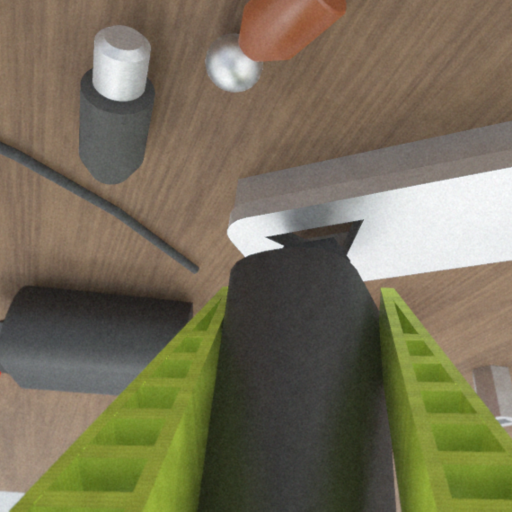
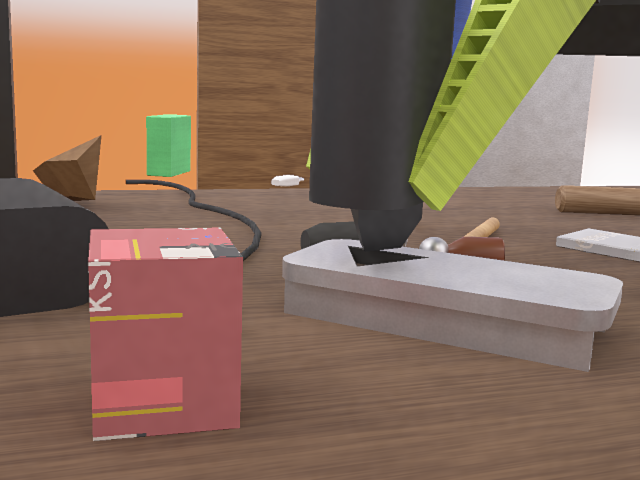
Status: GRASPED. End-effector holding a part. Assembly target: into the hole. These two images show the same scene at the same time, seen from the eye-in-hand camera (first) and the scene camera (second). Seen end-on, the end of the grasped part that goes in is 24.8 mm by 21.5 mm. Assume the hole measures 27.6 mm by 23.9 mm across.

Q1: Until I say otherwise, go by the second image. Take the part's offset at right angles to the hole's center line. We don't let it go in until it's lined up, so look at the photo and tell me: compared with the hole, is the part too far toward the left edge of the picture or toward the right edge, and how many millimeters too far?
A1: Toward the left edge, 1 mm

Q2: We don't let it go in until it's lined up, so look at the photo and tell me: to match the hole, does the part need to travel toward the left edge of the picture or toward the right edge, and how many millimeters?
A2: Toward the right edge, 1 mm

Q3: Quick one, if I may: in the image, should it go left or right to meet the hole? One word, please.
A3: right

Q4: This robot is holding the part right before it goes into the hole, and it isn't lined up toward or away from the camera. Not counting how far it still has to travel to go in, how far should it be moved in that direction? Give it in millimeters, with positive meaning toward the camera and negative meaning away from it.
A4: +2 mm

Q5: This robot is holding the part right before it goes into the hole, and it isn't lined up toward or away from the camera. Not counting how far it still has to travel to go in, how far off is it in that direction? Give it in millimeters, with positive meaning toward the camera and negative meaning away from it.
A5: -2 mm

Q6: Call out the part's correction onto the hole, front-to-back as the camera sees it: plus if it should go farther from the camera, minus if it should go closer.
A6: -2 mm
